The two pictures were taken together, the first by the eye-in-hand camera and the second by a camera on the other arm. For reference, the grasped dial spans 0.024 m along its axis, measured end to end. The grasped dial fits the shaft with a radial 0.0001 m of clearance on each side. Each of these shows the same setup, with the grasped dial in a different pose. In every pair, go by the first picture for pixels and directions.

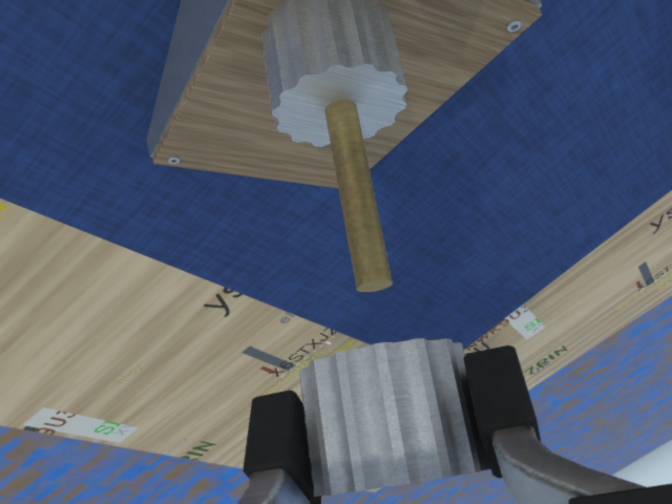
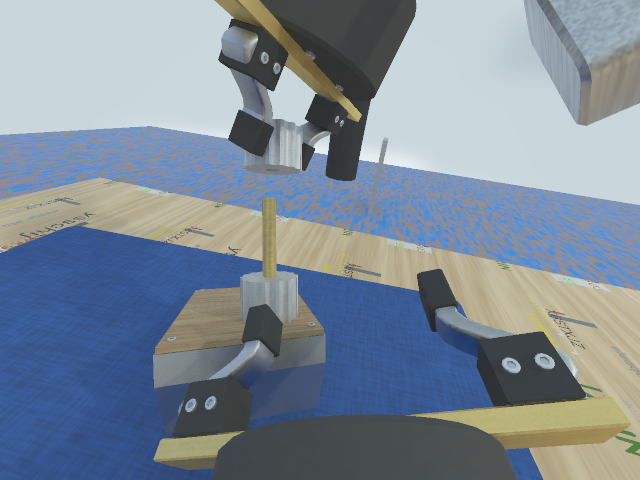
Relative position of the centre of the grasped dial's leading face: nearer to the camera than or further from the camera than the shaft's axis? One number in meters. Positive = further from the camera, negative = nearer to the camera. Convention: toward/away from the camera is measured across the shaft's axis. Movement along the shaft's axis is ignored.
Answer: -0.0016

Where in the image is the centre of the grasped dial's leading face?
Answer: (380, 360)

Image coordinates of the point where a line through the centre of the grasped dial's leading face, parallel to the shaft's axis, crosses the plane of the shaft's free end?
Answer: (366, 285)

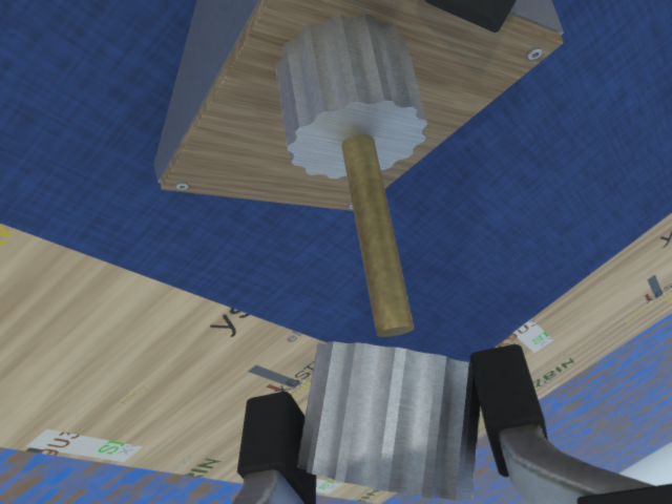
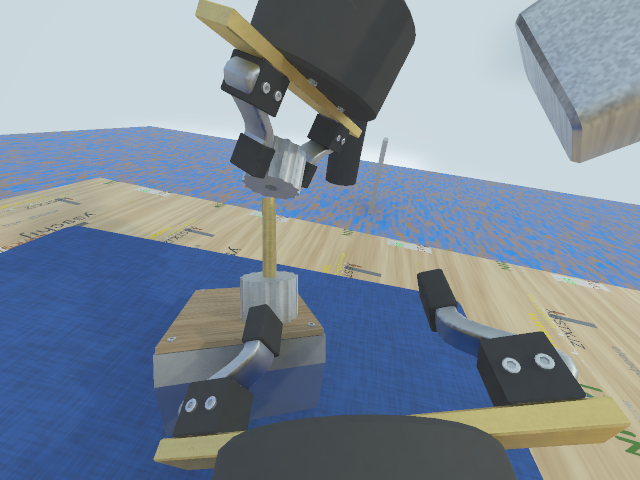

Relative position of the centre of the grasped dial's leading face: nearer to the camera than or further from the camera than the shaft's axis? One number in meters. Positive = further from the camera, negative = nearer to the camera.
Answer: -0.0015

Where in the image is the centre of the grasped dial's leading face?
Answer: (398, 358)

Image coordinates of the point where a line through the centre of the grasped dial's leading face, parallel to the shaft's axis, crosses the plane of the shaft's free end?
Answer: (393, 330)

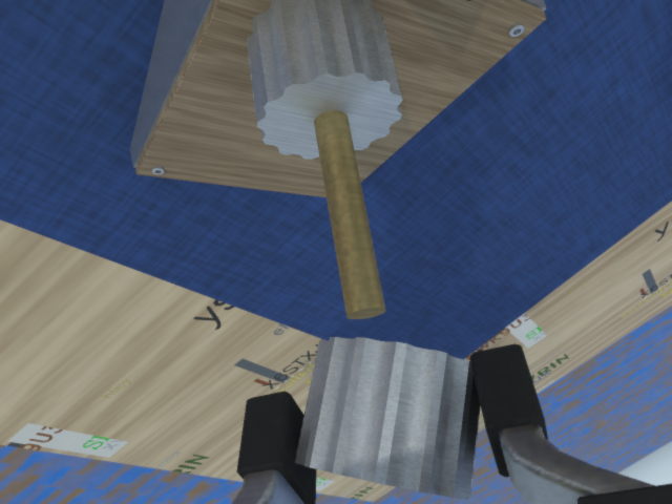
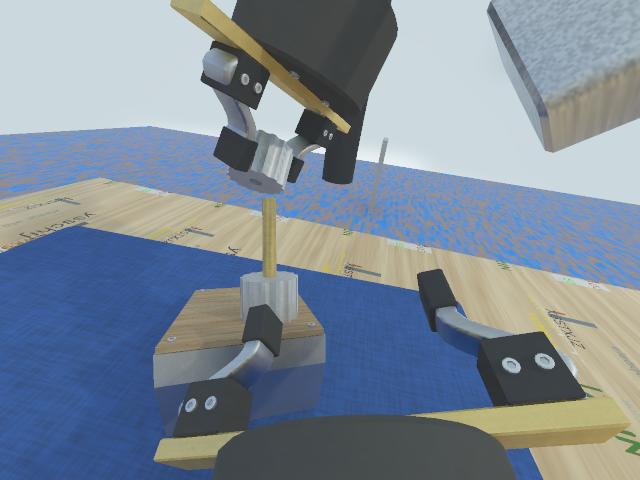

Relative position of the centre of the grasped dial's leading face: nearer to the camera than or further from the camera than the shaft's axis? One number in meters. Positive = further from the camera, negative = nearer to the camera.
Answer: 0.0058

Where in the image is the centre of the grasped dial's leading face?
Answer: (399, 358)

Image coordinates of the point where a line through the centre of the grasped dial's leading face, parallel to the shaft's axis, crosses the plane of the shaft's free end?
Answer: (391, 315)

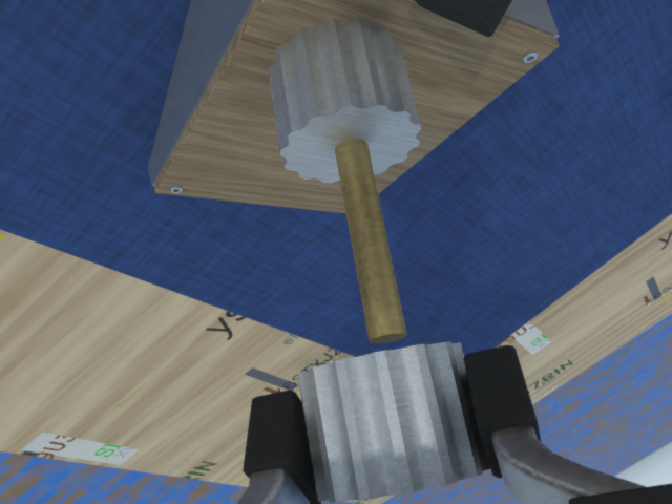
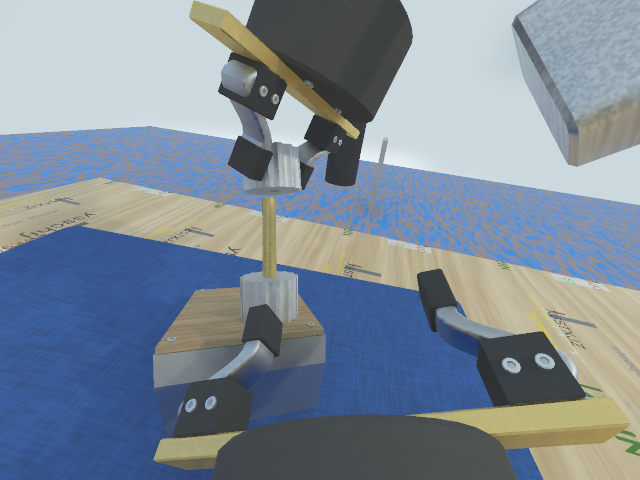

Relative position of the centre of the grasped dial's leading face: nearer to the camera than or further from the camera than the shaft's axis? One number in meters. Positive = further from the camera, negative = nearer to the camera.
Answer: -0.0005

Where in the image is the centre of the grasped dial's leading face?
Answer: (379, 360)

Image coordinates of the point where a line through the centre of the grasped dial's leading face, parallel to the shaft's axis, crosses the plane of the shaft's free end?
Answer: (375, 340)

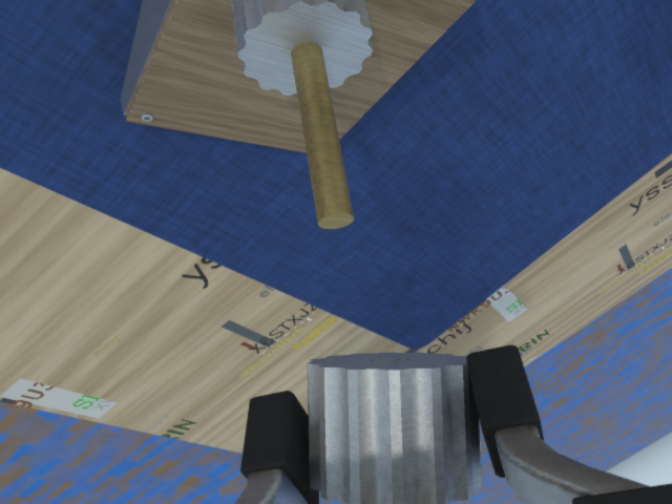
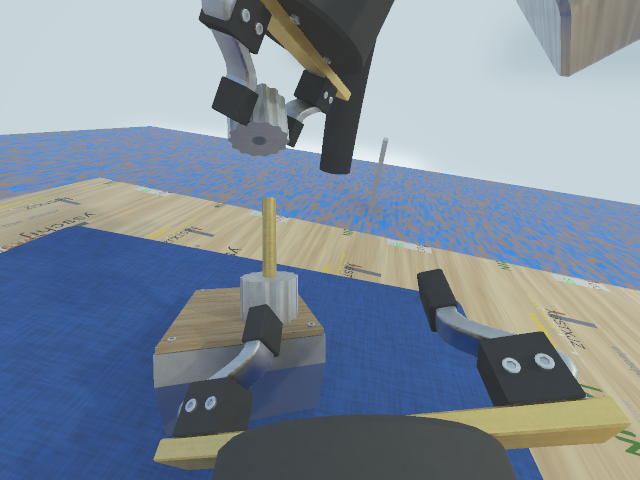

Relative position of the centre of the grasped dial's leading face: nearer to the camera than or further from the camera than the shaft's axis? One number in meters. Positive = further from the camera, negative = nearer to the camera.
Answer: 0.0010

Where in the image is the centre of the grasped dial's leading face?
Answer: (390, 359)

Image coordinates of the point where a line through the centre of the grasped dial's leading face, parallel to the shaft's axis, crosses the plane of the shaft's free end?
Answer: (363, 218)

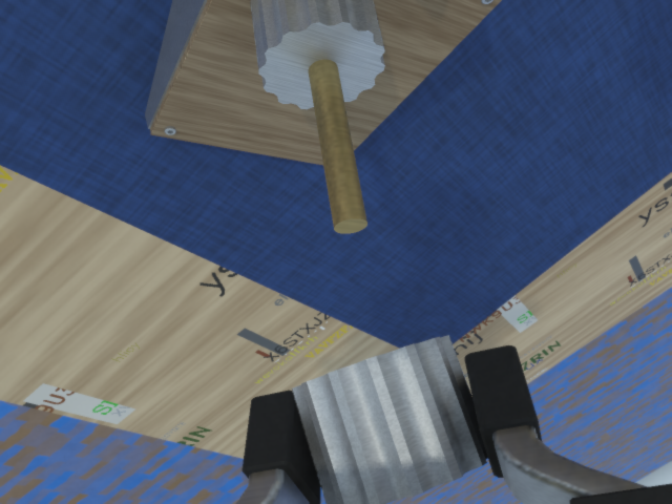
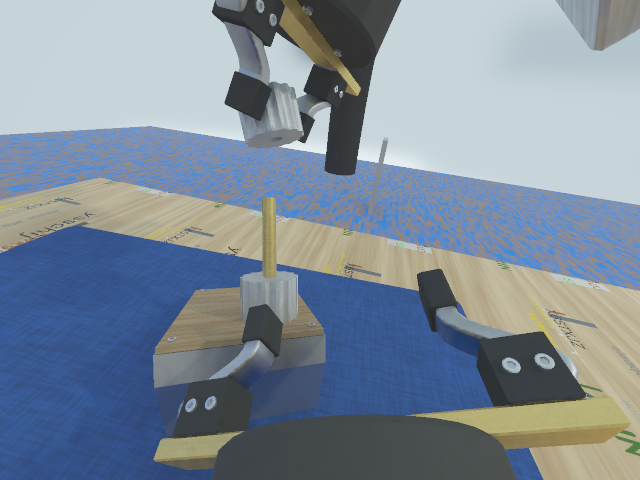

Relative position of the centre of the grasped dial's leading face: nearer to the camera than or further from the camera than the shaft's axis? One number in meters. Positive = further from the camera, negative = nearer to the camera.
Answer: -0.0047

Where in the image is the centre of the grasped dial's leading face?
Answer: (370, 362)

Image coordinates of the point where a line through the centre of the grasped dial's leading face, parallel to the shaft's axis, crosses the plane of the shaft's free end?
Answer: (345, 218)
